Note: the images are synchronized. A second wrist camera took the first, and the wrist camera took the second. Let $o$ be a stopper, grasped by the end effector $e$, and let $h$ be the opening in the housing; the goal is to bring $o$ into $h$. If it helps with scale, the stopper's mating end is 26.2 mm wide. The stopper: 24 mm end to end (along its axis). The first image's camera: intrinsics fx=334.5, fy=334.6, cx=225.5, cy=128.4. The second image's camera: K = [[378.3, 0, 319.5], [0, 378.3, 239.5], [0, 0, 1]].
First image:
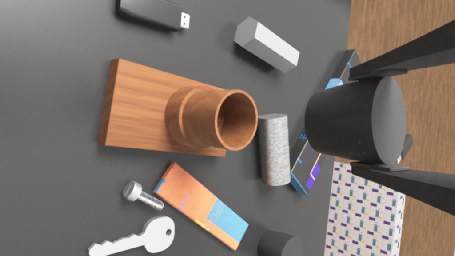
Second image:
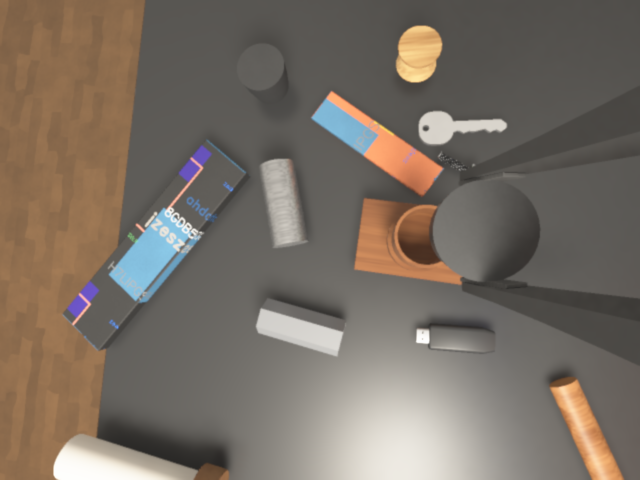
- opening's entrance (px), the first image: (237, 120)
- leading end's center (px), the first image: (322, 122)
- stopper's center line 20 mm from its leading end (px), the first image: (378, 120)
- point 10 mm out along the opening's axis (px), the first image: (253, 121)
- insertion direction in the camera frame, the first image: [-0.69, -0.08, 0.72]
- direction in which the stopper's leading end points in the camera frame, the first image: [-0.69, 0.01, 0.72]
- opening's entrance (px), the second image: (426, 236)
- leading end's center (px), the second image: (463, 231)
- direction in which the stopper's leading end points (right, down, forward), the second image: [0.13, -0.02, 0.99]
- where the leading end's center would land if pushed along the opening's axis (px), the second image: (438, 241)
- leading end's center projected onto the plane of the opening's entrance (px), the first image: (230, 115)
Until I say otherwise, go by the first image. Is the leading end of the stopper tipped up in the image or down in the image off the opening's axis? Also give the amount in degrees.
down, 5.0 deg
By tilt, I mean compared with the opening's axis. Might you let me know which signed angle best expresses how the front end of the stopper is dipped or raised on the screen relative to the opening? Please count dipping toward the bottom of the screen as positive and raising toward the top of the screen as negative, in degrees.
+5.0°
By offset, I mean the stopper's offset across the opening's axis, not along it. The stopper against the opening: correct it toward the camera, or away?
away
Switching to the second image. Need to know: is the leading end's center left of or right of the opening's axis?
right
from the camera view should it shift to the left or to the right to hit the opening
to the left
